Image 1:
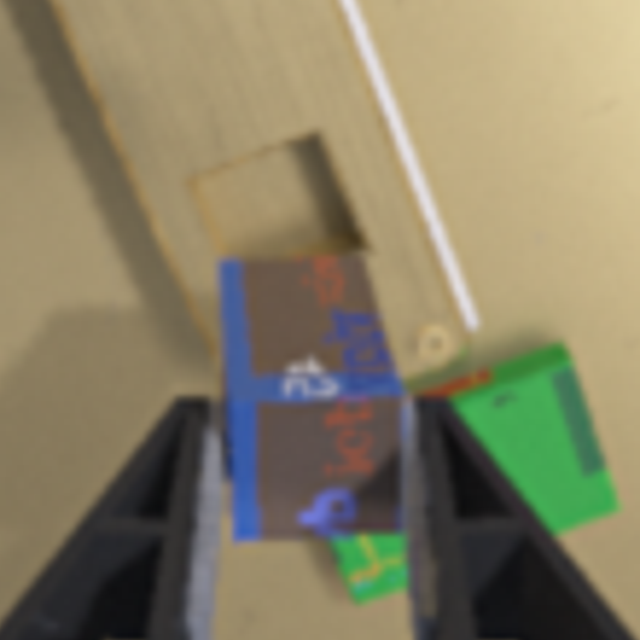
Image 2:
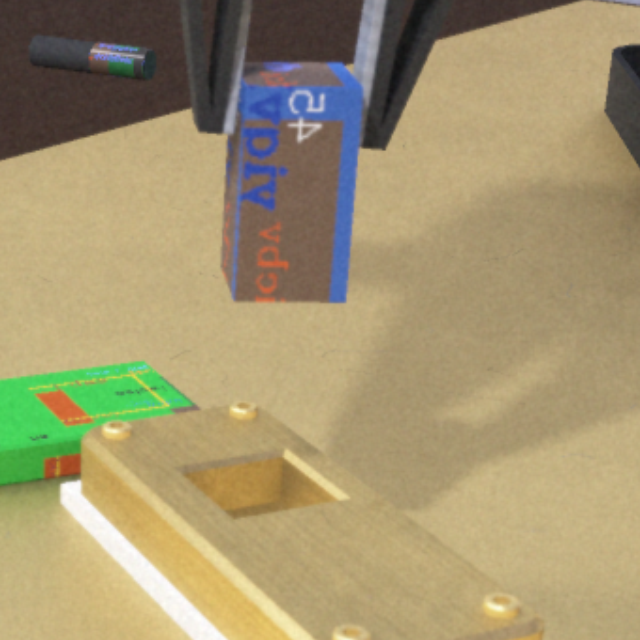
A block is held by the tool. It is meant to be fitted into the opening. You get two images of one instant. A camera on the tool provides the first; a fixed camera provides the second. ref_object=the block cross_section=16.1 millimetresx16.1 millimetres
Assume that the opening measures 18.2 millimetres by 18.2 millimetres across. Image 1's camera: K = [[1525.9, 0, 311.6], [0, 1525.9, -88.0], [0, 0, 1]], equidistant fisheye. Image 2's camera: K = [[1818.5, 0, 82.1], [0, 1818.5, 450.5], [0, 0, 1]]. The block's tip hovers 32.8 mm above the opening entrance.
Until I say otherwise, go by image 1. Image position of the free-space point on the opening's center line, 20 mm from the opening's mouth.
(290, 285)
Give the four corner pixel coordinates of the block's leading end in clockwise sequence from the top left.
(217, 259), (363, 254), (362, 379), (221, 385)
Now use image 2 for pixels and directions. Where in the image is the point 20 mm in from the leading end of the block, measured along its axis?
(290, 150)
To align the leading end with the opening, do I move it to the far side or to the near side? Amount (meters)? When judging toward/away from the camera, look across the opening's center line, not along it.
0.0016 m to the far side
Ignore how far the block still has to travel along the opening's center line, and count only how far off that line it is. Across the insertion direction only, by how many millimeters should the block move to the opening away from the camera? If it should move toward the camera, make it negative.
+1.6 mm
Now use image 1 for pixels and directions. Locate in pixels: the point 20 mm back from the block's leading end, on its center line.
(306, 412)
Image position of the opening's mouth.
(278, 219)
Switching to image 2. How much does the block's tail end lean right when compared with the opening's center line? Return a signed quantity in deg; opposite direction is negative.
0.1
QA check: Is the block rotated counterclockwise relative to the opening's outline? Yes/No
No
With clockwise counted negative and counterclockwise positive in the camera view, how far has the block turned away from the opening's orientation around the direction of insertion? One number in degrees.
-20.6°
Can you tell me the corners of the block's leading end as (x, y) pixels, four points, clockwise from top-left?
(220, 267), (326, 267), (345, 302), (234, 302)
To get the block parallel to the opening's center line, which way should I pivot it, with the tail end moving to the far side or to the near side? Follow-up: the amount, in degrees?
0.2 degrees to the near side
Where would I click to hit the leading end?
(281, 284)
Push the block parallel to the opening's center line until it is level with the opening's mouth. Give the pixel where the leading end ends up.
(268, 487)
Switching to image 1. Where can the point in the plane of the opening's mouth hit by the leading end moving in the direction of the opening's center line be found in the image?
(271, 207)
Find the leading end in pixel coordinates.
(291, 321)
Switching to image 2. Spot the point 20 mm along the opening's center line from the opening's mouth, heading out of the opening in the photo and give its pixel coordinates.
(268, 361)
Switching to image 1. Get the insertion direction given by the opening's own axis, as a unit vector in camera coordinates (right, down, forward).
[-0.09, -0.21, 0.97]
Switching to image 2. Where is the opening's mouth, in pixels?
(260, 482)
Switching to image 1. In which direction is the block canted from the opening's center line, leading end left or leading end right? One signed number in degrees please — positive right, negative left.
0.2
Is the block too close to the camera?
Yes.
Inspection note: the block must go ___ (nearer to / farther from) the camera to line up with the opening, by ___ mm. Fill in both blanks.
Farther from, 1.9 mm
